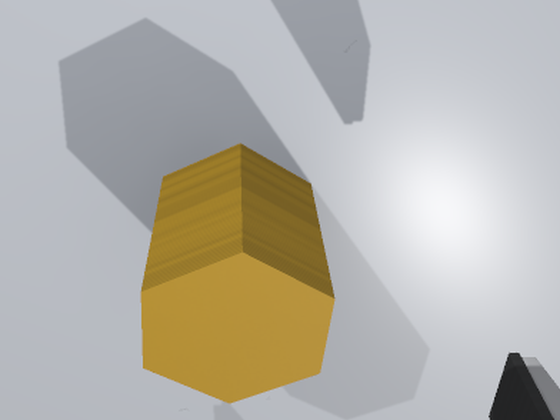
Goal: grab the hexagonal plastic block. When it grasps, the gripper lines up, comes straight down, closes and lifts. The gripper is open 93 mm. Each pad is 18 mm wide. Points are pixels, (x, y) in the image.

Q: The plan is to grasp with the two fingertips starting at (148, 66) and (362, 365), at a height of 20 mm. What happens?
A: It's held firmly, and lifts cleanly.
